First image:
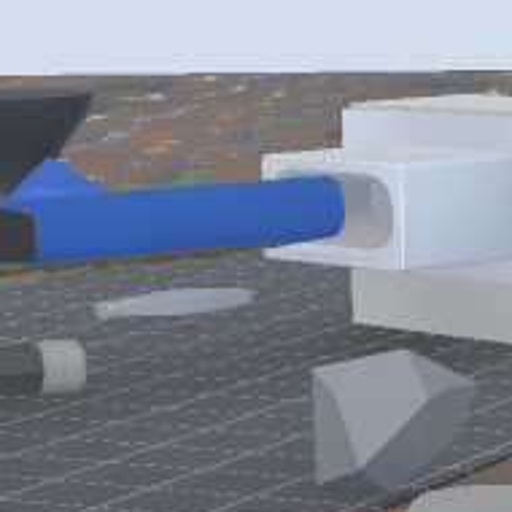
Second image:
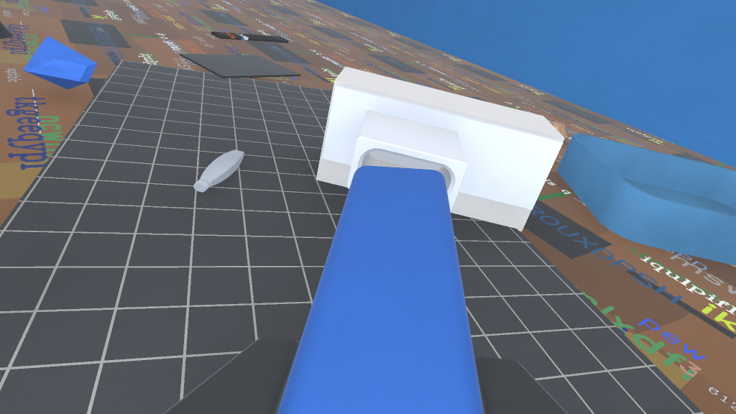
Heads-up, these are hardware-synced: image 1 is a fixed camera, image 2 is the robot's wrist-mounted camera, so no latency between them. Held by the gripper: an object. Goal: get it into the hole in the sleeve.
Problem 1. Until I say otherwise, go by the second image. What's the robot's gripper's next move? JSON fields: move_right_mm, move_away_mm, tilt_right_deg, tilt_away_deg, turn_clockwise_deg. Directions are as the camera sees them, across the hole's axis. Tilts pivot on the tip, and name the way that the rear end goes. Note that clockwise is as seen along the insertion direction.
{"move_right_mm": 2.4, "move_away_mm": 0.7, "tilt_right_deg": 0, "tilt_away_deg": 1, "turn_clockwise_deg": 11}

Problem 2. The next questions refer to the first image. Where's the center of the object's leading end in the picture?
(290, 213)

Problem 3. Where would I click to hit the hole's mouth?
(329, 212)

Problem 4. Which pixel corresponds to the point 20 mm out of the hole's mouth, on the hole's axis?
(254, 220)

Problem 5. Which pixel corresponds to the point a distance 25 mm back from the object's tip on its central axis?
(194, 221)

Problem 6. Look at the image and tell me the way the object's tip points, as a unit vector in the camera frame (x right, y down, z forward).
[0.81, -0.07, 0.59]

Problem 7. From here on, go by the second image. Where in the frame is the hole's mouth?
(405, 176)

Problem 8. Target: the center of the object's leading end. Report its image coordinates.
(398, 183)

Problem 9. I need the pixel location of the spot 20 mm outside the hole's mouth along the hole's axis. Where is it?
(404, 200)

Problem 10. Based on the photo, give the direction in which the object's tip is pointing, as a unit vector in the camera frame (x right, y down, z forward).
[0.09, -0.44, 0.89]

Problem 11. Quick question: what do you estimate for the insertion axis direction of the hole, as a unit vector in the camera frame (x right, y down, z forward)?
[0.09, -0.46, 0.88]

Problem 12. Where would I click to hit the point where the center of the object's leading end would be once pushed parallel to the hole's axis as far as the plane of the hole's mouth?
(399, 174)

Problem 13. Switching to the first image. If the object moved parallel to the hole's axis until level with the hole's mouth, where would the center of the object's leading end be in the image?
(321, 210)
